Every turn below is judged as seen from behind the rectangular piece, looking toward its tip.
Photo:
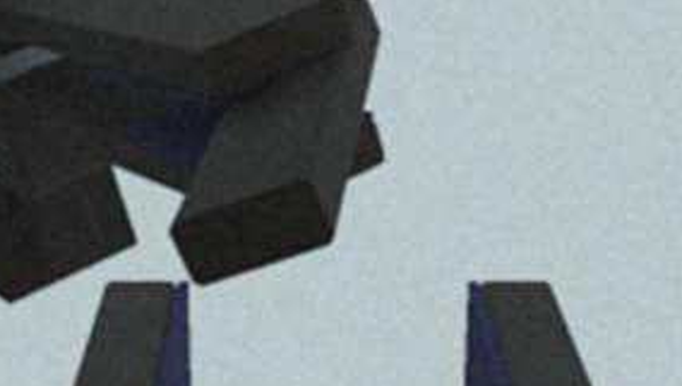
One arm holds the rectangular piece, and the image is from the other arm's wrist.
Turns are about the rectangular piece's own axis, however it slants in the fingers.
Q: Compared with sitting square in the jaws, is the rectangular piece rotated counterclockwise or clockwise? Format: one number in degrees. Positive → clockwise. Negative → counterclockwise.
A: 7
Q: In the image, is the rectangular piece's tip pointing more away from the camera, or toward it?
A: toward
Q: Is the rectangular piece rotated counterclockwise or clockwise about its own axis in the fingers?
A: clockwise
